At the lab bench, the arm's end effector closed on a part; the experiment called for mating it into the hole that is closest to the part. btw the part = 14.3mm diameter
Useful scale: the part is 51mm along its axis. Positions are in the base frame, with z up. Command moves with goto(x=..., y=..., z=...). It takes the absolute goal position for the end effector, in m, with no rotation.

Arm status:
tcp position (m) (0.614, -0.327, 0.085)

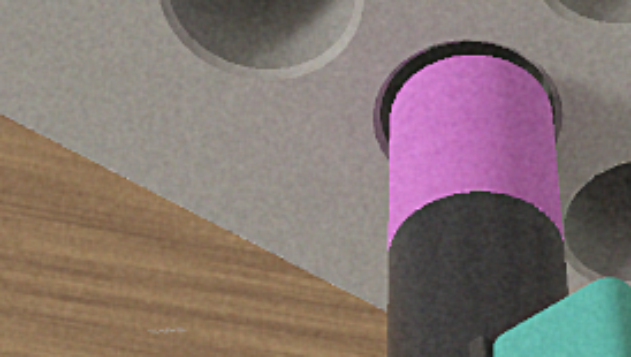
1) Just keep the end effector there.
goto(x=0.614, y=-0.327, z=0.085)

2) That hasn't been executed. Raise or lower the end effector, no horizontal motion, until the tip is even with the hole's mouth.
goto(x=0.614, y=-0.327, z=0.085)
